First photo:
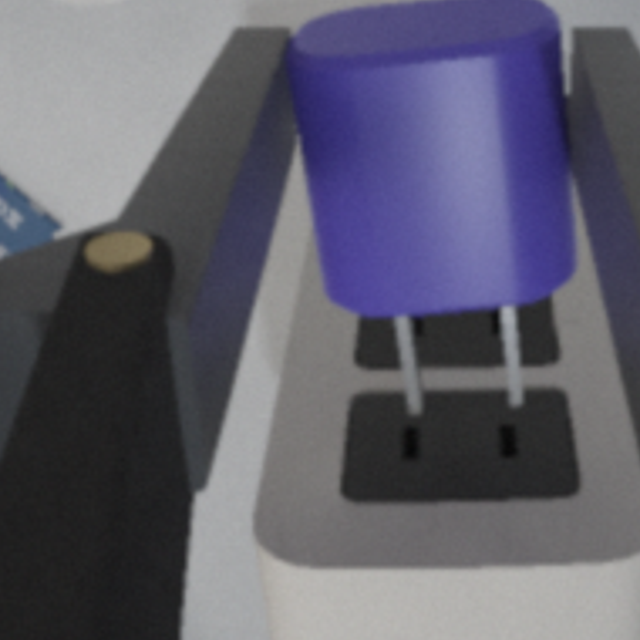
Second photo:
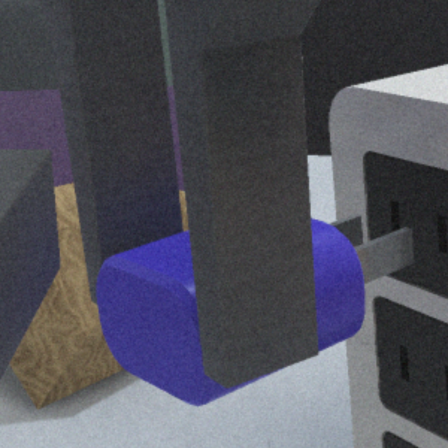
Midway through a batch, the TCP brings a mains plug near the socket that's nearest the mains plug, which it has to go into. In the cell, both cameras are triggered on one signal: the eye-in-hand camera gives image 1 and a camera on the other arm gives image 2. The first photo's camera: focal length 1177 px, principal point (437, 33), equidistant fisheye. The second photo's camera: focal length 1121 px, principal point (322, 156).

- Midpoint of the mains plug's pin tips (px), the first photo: (466, 397)
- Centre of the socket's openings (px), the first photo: (459, 441)
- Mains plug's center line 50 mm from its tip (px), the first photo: (421, 26)
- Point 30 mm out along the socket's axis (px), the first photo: (456, 243)
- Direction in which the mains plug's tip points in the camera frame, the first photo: [0.11, 0.94, 0.31]
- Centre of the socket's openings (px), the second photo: (418, 226)
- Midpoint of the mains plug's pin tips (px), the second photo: (385, 237)
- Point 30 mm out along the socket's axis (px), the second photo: (282, 271)
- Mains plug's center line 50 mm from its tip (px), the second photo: (149, 331)
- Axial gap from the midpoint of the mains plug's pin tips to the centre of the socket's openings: 7 mm
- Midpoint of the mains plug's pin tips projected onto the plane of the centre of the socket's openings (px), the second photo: (415, 227)
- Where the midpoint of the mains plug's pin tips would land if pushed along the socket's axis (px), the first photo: (466, 439)
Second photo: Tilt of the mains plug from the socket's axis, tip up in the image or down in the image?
Up
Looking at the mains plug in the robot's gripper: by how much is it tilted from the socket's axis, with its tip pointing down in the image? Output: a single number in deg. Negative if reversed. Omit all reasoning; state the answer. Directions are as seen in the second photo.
-3
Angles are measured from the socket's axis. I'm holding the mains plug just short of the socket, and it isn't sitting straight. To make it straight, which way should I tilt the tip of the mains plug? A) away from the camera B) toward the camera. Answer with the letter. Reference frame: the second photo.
B
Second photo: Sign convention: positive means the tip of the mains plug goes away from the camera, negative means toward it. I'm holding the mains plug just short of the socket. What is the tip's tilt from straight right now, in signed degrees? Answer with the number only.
4
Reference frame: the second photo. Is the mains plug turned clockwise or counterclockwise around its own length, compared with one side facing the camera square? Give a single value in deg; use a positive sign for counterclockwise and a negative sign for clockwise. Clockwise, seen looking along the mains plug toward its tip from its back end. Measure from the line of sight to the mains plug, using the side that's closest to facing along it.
-26
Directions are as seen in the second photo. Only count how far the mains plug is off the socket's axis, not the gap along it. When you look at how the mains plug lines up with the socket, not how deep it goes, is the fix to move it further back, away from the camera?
No
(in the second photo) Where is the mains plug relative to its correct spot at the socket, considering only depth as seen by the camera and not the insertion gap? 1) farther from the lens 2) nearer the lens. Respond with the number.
1
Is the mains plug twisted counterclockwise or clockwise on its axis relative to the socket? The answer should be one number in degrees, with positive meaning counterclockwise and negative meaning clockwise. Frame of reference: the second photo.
0
